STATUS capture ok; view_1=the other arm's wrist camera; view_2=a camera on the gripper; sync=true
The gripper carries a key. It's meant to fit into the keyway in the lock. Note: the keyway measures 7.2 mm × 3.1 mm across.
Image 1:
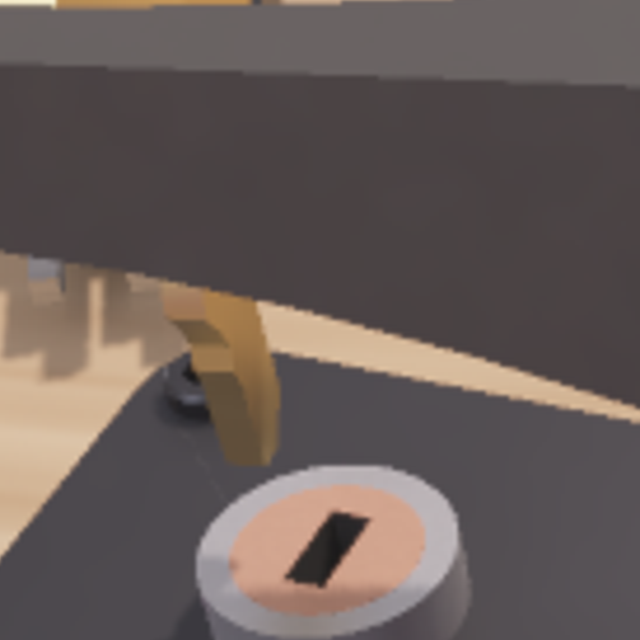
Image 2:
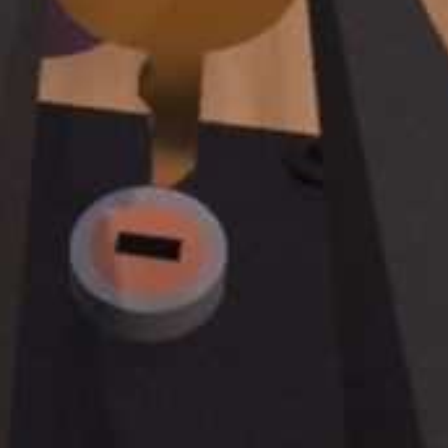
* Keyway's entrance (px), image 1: [327, 549]
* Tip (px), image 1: [252, 455]
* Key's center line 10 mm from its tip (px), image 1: [216, 331]
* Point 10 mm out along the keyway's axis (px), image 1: [298, 431]
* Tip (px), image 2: [162, 176]
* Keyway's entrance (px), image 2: [148, 246]
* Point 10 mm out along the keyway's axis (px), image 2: [150, 184]
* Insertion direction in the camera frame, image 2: [-0.03, 0.82, 0.58]
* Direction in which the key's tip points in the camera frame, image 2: [-0.05, 0.83, 0.55]
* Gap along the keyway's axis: 6.4 mm
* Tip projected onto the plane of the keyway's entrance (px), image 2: [161, 215]
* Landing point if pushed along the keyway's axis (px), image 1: [271, 529]
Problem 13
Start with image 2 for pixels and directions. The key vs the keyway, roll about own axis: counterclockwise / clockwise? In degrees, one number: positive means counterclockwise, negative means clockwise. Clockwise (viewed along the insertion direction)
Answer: 8
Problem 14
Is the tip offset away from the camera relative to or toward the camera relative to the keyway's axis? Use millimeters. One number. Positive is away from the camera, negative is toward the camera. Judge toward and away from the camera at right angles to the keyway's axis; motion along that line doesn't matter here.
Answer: 4.4
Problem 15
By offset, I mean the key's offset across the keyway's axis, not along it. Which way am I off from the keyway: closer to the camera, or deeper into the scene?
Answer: Deeper into the scene.
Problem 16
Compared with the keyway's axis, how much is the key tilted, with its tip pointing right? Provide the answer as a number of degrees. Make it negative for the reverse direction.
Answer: -1
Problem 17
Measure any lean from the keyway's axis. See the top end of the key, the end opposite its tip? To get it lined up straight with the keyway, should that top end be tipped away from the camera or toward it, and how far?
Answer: Toward the camera, 2 degrees.
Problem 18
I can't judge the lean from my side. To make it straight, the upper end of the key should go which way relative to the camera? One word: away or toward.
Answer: toward
